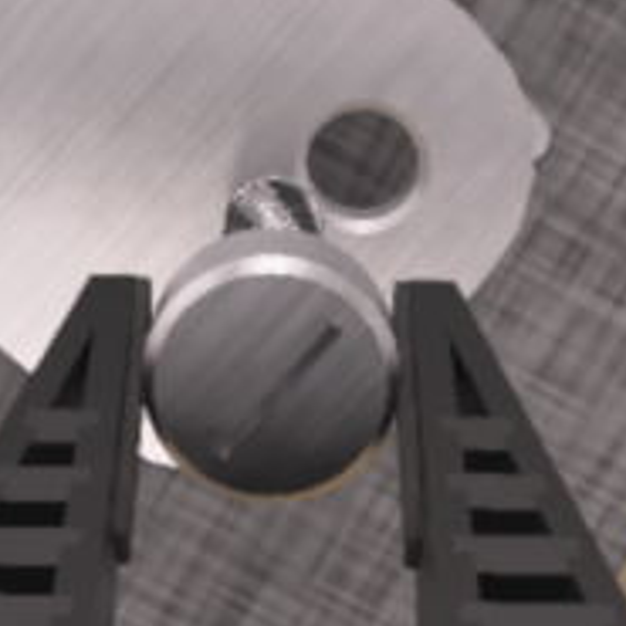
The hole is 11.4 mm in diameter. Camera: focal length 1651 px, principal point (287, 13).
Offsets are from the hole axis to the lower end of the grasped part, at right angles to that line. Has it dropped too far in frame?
Yes
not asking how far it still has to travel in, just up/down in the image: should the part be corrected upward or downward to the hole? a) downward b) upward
b
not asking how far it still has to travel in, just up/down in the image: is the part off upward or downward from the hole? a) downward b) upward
a
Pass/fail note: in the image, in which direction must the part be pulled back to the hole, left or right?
Right
